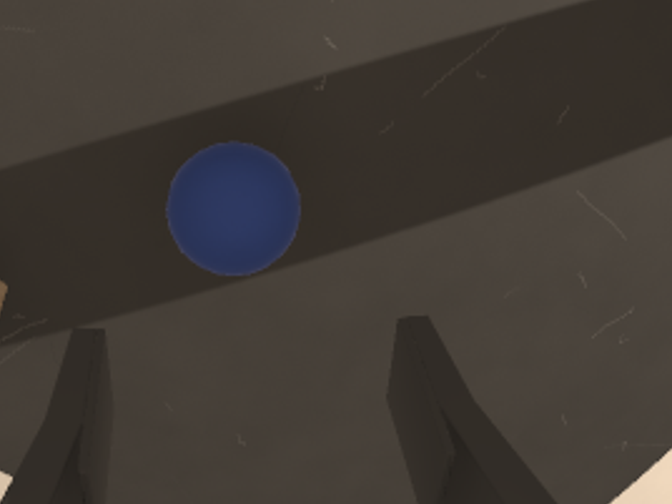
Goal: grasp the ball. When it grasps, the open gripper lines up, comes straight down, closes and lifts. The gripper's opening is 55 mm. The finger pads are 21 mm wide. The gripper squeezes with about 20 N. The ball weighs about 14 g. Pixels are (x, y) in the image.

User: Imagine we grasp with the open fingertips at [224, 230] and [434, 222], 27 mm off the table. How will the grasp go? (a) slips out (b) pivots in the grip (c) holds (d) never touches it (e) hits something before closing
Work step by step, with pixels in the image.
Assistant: Way in: a finger hits the ball at [224, 242].
Answer: e
